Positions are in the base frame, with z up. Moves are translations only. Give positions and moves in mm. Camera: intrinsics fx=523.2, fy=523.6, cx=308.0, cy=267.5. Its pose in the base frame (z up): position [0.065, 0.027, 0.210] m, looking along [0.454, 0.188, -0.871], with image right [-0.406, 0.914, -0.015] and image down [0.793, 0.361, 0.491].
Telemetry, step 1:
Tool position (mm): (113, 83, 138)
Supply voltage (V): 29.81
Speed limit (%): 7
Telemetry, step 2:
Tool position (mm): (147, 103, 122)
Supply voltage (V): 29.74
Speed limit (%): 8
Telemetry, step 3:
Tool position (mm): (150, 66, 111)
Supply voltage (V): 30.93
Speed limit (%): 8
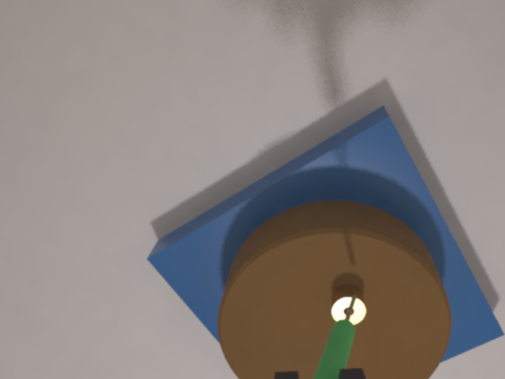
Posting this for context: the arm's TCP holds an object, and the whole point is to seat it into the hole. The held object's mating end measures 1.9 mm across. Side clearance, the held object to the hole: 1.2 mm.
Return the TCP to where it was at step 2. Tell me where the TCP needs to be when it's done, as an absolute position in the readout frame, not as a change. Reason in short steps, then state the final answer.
Now at (150, 66, 111)
Move by (-3, 37, 11)
x: 150 - 3 = 147
y: 66 + 37 = 103
z: 111 + 11 = 122
Answer: (147, 103, 122)
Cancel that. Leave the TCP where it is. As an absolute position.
(150, 66, 111)
